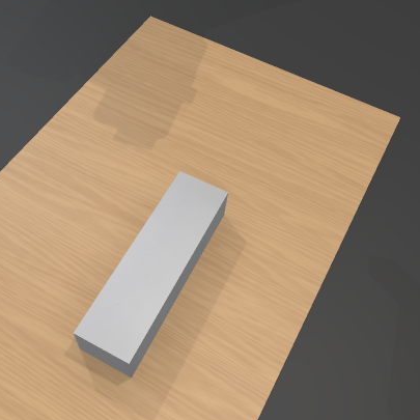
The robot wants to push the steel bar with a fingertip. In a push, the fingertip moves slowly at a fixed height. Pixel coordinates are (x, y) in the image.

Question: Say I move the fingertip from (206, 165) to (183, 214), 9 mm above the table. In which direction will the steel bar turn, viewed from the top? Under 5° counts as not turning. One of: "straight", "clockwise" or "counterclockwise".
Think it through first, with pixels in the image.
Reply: In the image, it goes mostly down.
The center of mass is at (157, 267).
The push's line passes through the center of mass.
Pushing down, through the center of mass, slides it with almost no turn.
Answer: straight
